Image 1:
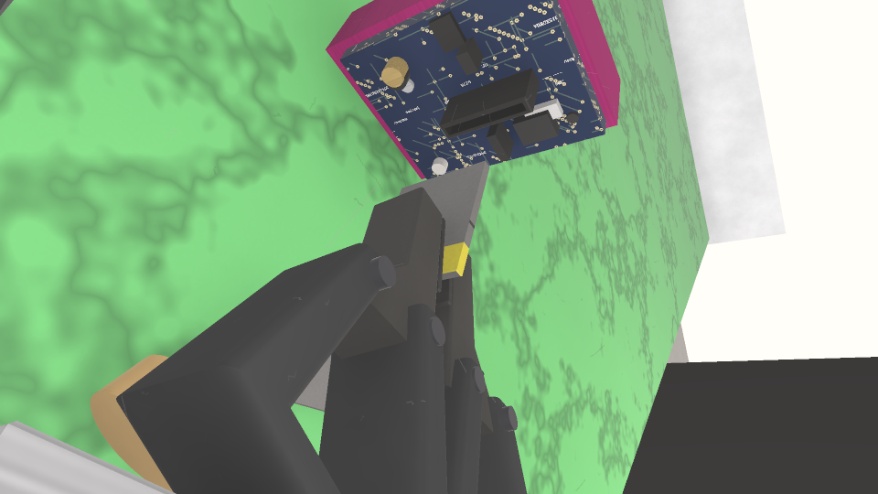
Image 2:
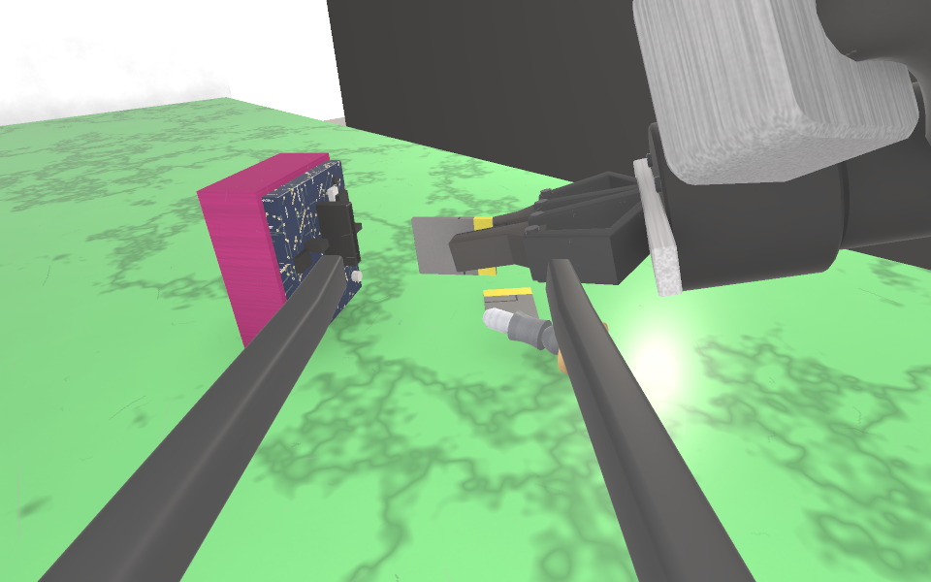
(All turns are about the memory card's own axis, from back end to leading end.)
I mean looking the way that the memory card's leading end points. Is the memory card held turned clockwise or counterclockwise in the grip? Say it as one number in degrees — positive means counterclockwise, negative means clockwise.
+4
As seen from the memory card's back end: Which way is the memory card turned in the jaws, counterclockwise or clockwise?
counterclockwise
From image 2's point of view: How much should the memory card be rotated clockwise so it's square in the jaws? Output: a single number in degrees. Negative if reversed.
+4
